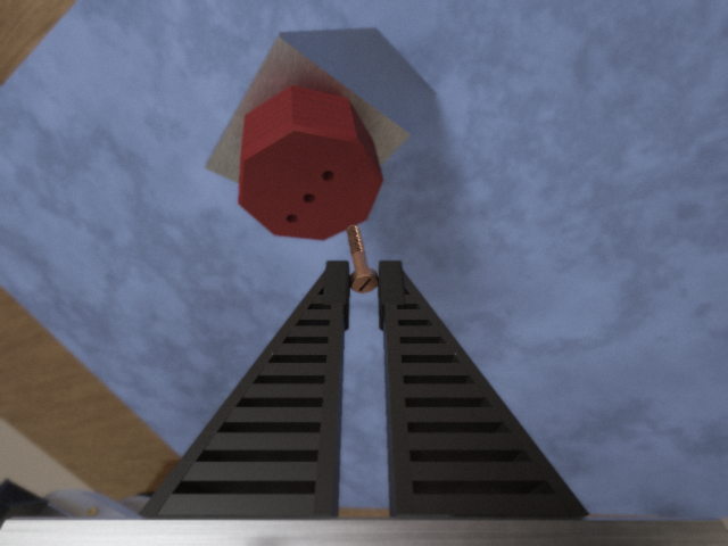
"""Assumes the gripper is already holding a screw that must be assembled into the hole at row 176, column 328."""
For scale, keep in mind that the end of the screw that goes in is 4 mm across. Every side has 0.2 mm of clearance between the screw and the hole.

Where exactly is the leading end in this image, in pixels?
(353, 230)
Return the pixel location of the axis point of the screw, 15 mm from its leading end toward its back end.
(361, 267)
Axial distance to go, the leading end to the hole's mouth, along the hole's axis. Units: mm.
31 mm
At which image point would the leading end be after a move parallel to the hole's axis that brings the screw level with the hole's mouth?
(342, 166)
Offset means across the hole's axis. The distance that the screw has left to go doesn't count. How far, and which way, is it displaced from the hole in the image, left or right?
5 mm right
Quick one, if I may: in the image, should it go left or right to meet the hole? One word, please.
left
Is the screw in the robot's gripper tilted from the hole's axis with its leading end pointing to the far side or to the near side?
far side
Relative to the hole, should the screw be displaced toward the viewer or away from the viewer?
Away from the viewer
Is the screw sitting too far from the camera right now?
No
